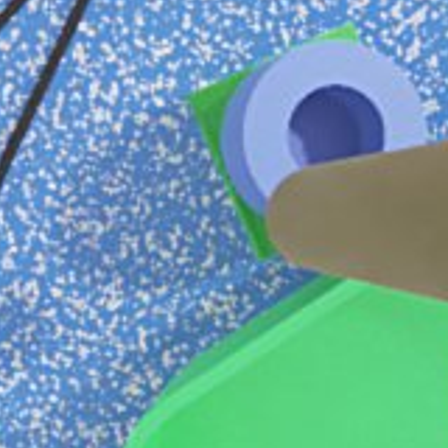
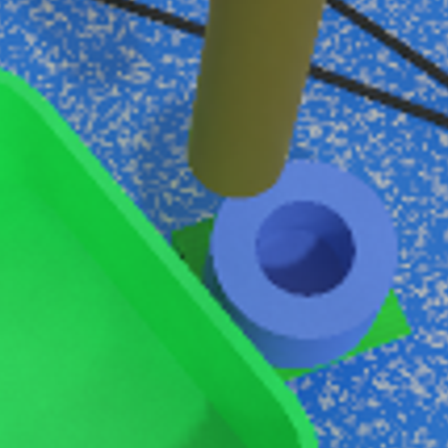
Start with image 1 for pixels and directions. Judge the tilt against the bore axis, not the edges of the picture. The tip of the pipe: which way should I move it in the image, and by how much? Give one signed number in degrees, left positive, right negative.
5°
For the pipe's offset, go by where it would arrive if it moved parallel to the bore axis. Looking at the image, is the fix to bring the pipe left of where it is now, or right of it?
The fix is to bring it right.
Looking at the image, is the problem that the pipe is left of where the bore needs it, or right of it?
It's left of it.
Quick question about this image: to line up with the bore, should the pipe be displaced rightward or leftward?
It should be displaced rightward.
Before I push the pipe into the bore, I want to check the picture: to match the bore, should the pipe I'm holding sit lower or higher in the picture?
higher
